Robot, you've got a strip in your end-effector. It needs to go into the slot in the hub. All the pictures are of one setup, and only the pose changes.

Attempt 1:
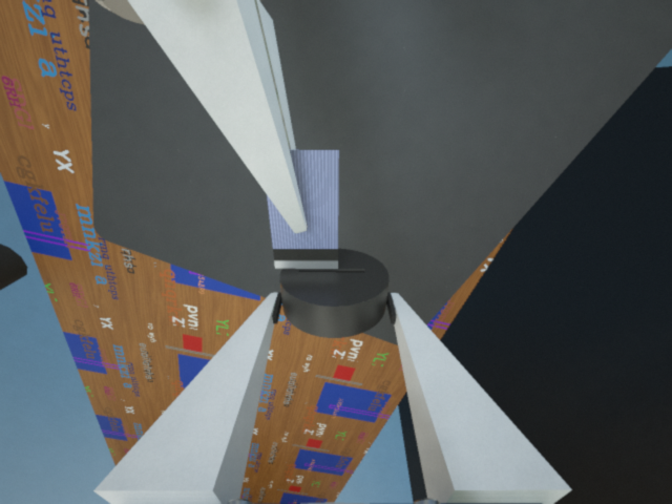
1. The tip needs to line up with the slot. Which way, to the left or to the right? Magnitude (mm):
11.7 mm right

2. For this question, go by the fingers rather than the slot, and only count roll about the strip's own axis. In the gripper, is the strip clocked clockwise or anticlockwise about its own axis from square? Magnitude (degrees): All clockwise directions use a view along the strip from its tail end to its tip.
0°

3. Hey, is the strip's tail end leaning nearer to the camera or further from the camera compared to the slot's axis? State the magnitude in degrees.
0°

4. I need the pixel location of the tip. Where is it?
[306, 268]

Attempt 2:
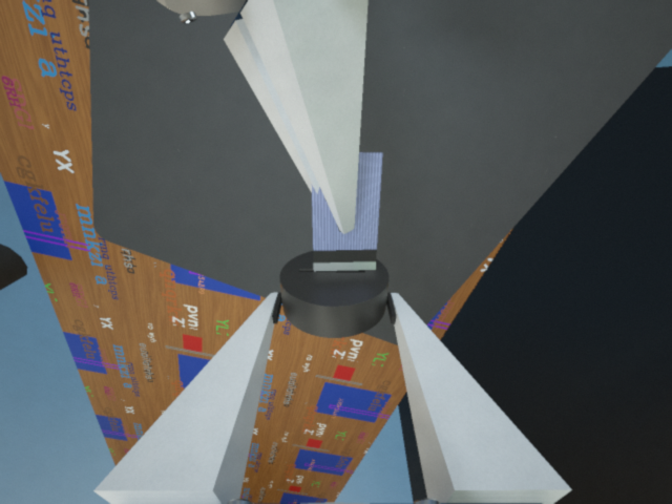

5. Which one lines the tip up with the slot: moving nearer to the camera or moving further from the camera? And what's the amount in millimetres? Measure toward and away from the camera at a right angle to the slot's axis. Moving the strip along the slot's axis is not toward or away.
0.1 mm nearer

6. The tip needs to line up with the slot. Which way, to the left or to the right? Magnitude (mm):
5.9 mm left

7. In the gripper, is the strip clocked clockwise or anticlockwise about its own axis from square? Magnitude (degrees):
23° clockwise

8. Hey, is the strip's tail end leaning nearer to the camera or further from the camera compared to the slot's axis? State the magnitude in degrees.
7° further

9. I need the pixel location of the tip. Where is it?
[344, 270]

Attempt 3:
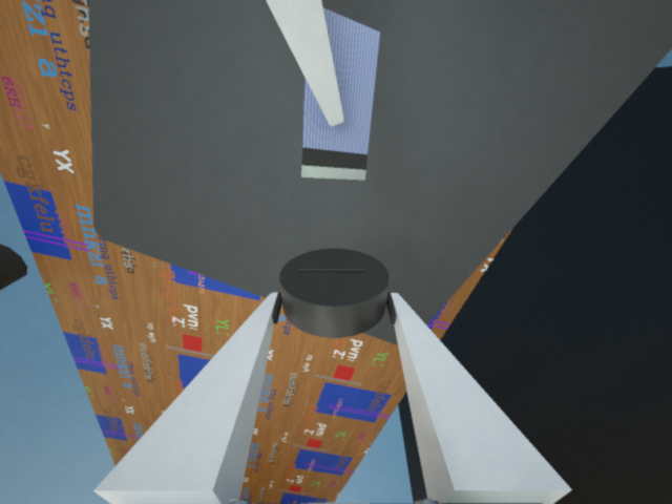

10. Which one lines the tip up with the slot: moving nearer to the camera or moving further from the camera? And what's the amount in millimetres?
1.5 mm further

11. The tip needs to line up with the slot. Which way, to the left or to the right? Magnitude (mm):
1.3 mm left

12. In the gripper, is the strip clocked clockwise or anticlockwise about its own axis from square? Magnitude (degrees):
31° anticlockwise

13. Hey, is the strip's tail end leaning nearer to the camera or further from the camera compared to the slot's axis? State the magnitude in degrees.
9° further

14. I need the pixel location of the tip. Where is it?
[335, 178]

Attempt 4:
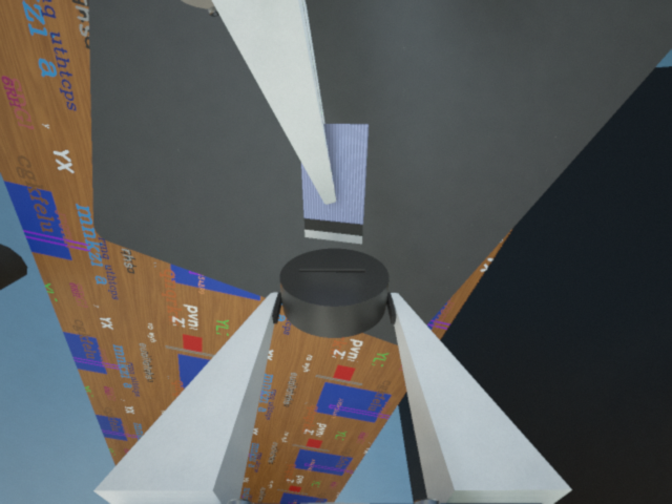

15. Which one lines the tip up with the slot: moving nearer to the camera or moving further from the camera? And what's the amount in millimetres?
12.1 mm nearer

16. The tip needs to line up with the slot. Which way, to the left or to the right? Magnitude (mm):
0.4 mm left

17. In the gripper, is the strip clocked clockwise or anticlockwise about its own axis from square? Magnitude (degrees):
16° clockwise

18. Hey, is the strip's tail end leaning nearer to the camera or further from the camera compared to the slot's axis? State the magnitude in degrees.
0°

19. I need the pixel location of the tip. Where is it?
[332, 240]

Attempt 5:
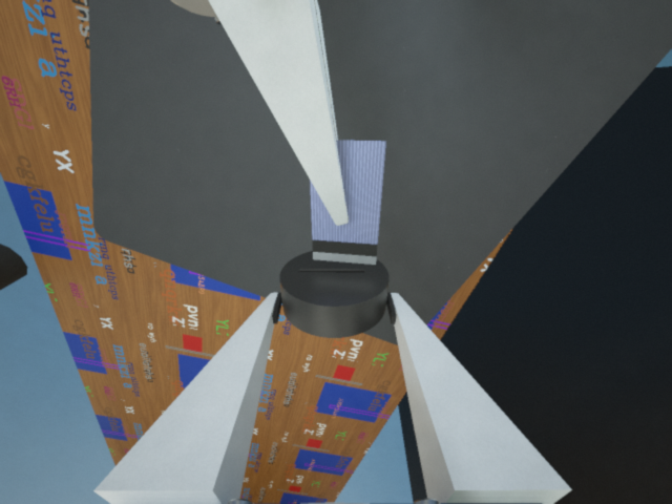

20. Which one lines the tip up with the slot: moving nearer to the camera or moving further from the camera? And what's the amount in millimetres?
0.2 mm further

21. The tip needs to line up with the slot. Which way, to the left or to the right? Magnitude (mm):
5.4 mm left

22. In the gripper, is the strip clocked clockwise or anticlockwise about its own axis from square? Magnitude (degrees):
7° clockwise

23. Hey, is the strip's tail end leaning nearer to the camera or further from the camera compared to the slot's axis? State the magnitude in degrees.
0°

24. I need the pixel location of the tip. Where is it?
[344, 261]

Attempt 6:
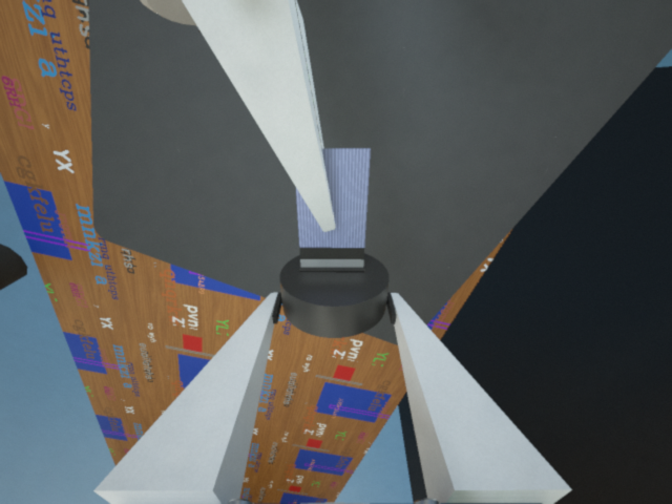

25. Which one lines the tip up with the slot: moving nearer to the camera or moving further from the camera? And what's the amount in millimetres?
0.0 mm

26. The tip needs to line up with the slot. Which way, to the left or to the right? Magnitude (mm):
0.0 mm

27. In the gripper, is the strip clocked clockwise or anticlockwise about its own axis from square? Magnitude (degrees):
0°

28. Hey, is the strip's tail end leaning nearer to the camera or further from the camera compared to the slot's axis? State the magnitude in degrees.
0°

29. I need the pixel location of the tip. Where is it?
[332, 266]

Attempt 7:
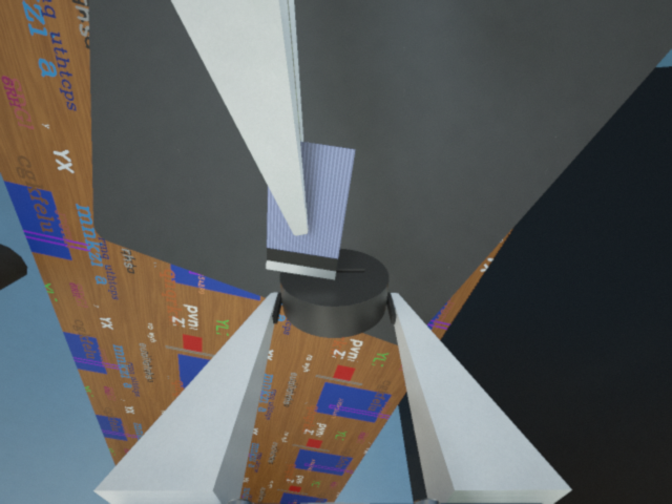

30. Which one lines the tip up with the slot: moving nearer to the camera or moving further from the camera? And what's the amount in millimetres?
10.6 mm further

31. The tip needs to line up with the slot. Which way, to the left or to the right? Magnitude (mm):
13.8 mm right

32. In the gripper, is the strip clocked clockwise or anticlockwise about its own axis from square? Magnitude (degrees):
7° clockwise

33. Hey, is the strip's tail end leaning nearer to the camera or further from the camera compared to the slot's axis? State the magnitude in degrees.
1° nearer

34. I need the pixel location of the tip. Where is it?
[300, 274]

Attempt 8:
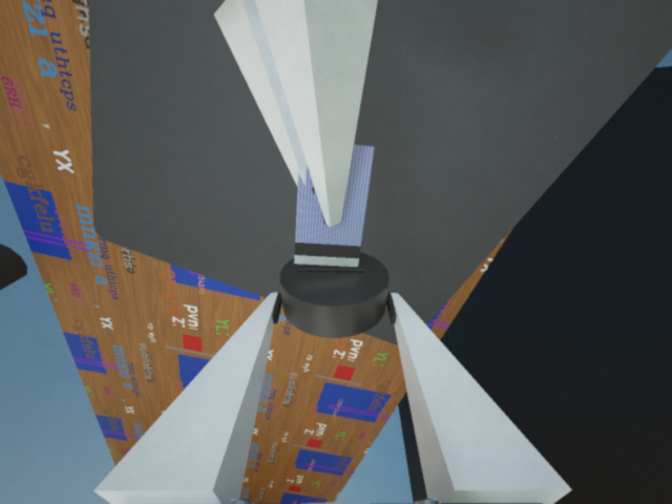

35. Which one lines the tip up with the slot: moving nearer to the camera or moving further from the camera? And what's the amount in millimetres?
1.9 mm further

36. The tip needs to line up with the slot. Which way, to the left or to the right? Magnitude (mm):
2.6 mm right

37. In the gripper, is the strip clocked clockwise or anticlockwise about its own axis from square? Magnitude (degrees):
30° clockwise

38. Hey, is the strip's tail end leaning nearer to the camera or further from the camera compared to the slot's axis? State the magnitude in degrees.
6° further

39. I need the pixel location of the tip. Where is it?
[326, 265]
